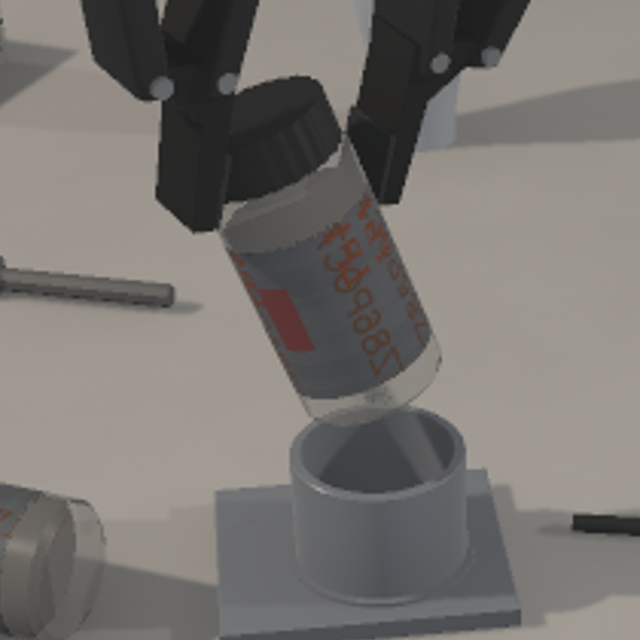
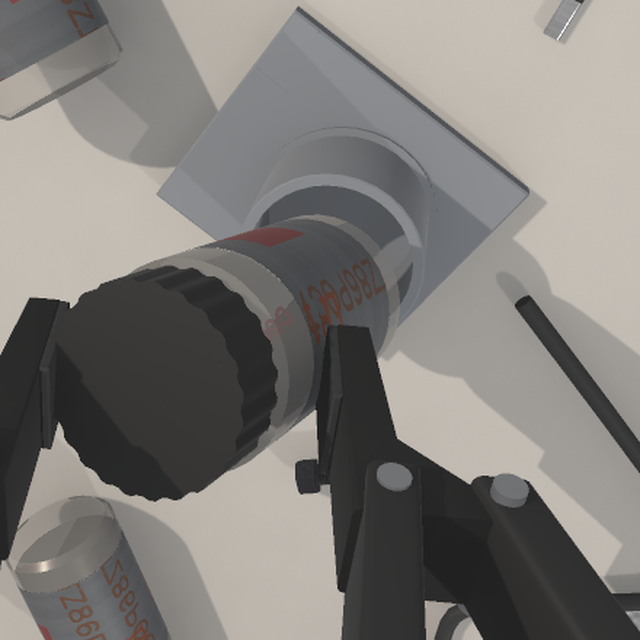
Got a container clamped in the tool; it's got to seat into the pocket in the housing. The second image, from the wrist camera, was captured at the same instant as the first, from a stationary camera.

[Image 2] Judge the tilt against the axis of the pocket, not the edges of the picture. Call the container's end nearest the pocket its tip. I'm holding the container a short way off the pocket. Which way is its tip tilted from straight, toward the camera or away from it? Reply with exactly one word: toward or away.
away
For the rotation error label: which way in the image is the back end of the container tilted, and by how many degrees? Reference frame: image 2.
Left, 17°
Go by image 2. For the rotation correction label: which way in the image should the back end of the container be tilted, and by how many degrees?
Right, 17°
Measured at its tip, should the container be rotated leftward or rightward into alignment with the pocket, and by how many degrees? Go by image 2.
Leftward, 17°
